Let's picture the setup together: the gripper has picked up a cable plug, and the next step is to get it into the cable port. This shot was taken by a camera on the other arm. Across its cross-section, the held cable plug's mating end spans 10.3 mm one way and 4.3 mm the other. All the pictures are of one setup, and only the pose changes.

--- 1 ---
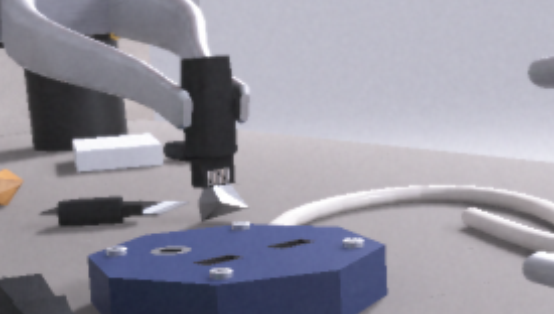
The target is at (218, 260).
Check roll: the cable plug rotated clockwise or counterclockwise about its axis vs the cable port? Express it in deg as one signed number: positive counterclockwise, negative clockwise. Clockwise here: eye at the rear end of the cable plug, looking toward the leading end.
0

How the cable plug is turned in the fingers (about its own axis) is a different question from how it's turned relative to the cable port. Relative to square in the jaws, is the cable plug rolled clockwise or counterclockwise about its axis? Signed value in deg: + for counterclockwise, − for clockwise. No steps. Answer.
15

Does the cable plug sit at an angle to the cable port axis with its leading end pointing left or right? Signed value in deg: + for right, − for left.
0
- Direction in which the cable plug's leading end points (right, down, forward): [0.08, 0.99, 0.13]

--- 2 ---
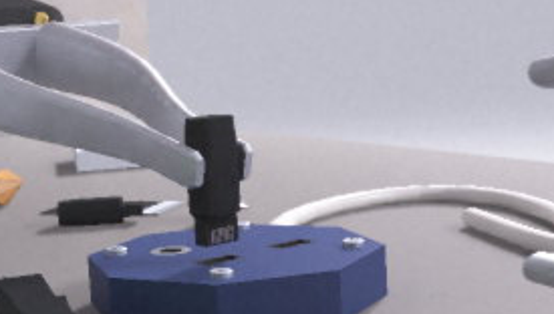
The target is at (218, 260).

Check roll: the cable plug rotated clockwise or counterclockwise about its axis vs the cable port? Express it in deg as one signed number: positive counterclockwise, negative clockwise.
0

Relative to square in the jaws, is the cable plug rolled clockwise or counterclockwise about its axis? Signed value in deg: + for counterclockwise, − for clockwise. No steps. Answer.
0

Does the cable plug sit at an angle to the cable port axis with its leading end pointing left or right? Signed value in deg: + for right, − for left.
0
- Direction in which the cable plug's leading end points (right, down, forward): [0.08, 0.99, 0.13]

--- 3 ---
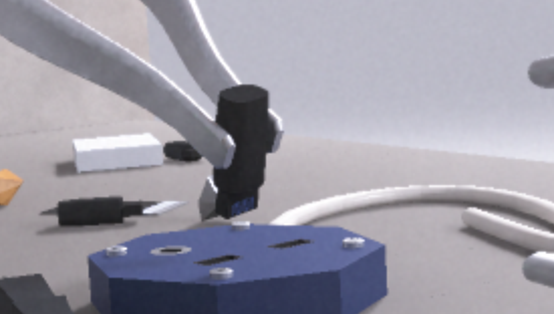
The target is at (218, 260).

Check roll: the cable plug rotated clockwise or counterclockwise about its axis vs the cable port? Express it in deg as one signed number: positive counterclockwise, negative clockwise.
2

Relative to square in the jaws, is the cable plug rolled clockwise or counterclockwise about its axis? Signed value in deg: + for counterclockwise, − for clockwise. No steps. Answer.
2

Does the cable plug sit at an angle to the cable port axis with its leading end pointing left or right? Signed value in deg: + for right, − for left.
-6
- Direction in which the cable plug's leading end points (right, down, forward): [0.00, 0.89, 0.46]

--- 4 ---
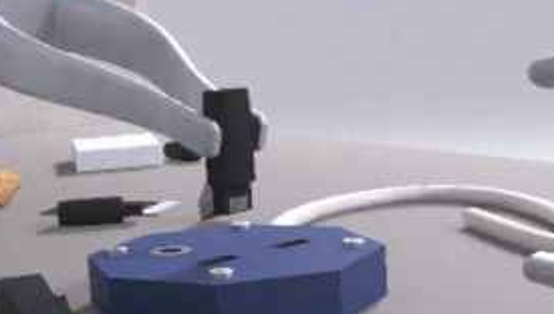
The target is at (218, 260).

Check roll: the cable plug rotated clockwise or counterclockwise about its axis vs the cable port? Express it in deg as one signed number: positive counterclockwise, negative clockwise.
8

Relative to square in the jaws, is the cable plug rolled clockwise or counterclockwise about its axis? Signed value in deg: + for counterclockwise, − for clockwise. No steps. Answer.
8

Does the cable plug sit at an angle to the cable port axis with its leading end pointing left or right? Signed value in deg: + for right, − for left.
0
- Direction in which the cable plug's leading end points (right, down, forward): [0.08, 0.99, 0.13]

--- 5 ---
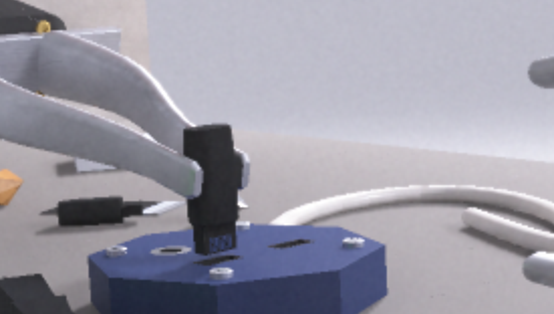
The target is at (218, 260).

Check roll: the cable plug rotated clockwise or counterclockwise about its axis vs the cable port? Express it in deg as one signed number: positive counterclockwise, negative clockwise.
0

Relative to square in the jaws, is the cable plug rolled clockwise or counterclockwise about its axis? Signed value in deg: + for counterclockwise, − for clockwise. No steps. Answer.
0

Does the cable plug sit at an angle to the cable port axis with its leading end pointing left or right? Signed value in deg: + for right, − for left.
0
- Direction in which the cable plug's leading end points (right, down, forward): [0.09, 0.98, 0.15]

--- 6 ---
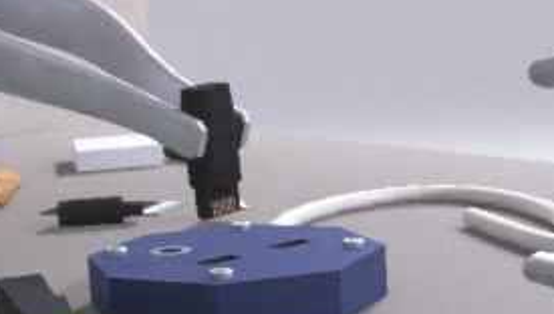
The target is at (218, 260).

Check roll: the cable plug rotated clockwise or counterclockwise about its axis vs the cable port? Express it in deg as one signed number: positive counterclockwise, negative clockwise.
0

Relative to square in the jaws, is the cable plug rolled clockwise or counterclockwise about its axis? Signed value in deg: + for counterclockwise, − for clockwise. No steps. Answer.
-9

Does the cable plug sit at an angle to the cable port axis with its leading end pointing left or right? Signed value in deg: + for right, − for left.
3
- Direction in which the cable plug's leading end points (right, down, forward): [0.14, 0.97, 0.20]

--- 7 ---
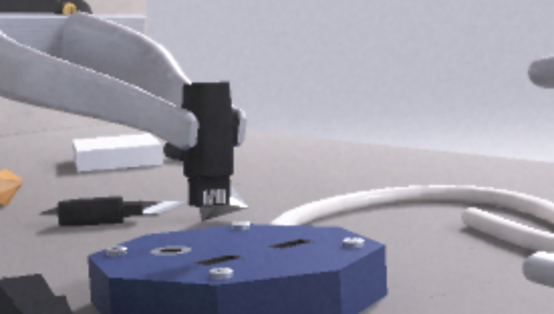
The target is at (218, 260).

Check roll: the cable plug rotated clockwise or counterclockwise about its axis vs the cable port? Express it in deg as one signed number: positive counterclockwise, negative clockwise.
-4

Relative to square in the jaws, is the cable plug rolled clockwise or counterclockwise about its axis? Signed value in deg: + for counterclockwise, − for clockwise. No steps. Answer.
0

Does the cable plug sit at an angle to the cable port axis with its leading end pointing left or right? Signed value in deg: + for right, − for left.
-2
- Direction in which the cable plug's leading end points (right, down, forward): [0.04, 1.00, 0.07]

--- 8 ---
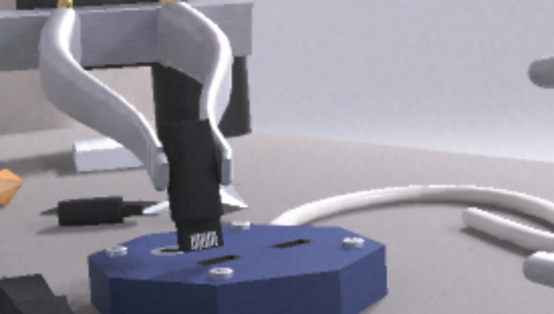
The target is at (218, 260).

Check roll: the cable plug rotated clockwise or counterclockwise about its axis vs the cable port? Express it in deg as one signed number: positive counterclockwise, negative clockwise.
-12

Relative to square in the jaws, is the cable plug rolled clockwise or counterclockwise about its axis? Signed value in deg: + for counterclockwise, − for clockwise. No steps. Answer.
13

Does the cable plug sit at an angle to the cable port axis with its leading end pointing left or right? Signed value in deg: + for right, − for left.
3
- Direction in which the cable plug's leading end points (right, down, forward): [0.13, 0.99, 0.05]
